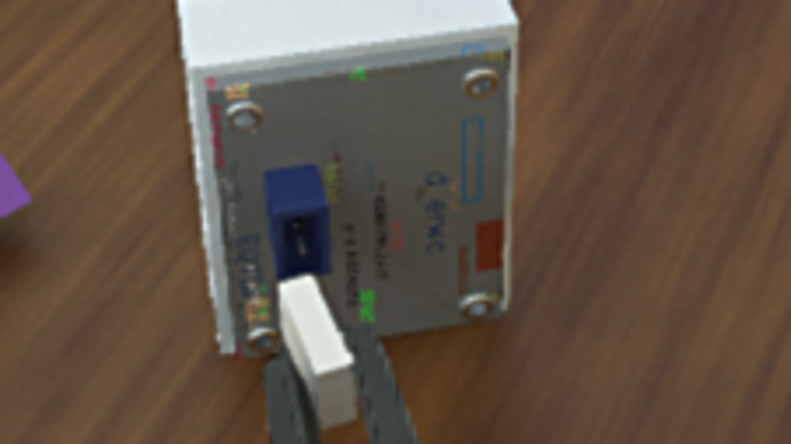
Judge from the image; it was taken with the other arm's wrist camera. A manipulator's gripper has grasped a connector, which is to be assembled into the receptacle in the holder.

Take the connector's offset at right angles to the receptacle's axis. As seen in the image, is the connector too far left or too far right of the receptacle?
Too far left

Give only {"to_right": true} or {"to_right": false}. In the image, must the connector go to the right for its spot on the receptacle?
{"to_right": true}

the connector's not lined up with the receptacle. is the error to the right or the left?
to the left

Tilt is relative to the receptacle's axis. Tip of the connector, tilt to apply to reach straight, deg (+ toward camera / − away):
-4°

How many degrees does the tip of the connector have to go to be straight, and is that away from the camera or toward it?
4°, away from the camera

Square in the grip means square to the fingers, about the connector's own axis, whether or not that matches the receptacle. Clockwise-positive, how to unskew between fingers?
-18°

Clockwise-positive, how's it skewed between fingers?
+18°

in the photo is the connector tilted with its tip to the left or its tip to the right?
left

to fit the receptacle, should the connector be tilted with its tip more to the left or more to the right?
right

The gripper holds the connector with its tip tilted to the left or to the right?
The tip is tilted to the left.
